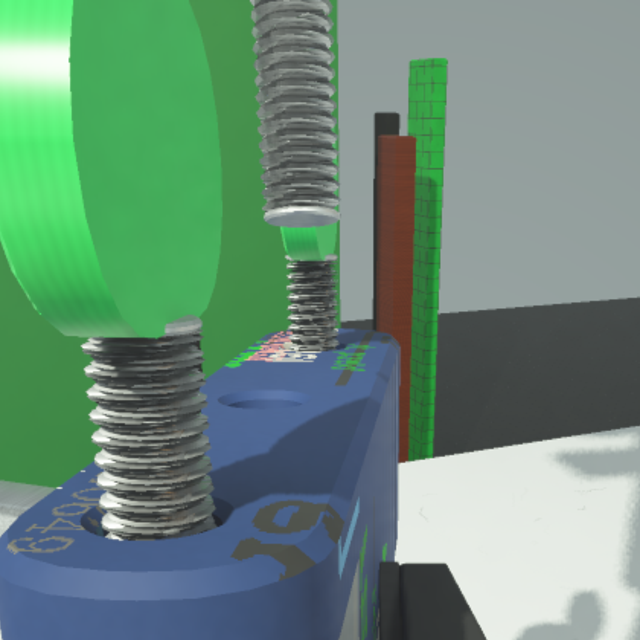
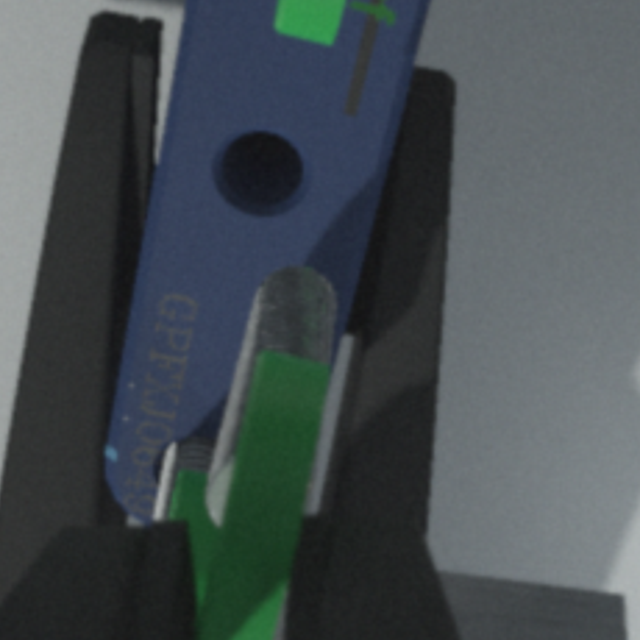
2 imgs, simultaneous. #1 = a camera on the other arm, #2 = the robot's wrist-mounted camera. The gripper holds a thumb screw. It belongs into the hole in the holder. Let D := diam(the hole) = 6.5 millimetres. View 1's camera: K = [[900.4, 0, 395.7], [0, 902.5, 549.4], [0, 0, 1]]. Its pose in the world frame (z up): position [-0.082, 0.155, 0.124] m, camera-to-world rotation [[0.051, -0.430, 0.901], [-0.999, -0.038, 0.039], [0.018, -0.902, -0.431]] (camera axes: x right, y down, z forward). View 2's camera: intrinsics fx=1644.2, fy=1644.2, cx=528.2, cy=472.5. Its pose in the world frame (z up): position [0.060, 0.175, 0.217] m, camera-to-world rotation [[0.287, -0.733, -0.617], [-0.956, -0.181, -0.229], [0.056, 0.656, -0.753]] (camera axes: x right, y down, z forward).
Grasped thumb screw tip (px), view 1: (302, 221)
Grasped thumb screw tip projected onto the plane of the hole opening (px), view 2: (304, 212)
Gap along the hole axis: 14.1 mm
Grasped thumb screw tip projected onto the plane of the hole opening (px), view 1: (307, 406)
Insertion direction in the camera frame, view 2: [-0.07, -0.59, 0.80]

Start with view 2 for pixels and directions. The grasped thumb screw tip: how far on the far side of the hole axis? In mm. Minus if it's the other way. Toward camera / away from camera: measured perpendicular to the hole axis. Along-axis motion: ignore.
3.0
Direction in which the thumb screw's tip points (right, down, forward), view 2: [-0.07, -0.42, 0.90]
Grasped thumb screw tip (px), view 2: (296, 302)
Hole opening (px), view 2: (262, 172)
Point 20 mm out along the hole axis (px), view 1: (254, 137)
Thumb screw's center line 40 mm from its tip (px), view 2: (249, 555)
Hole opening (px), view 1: (265, 399)
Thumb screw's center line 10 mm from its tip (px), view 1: (295, 78)

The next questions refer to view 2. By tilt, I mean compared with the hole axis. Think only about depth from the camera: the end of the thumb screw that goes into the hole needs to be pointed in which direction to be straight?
Toward the camera

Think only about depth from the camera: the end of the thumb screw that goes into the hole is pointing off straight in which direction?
Away from the camera
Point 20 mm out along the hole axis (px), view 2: (244, 300)
